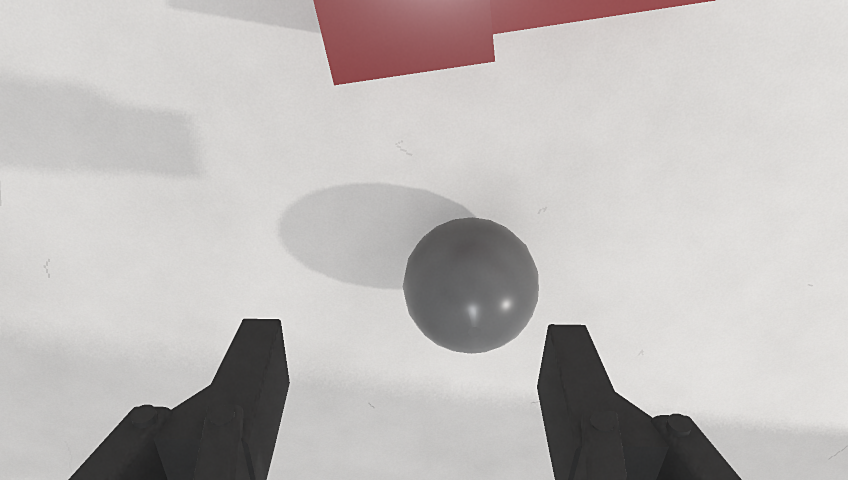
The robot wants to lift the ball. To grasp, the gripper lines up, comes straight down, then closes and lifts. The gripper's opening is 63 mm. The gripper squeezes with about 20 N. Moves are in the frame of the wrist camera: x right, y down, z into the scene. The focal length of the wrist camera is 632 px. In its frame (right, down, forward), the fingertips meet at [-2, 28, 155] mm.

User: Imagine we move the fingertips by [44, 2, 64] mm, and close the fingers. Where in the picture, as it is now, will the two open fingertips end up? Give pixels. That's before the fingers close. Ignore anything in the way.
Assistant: [452, 325] and [633, 328]

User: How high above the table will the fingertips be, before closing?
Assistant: 33 mm

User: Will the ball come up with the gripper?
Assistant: No.

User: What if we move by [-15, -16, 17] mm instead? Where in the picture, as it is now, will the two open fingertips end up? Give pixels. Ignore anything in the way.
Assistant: [244, 285] and [475, 289]

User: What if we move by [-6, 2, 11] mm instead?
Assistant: [272, 351] and [511, 355]

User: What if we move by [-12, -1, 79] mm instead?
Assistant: [300, 313] and [470, 316]

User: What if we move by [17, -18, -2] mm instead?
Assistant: [353, 281] and [612, 286]
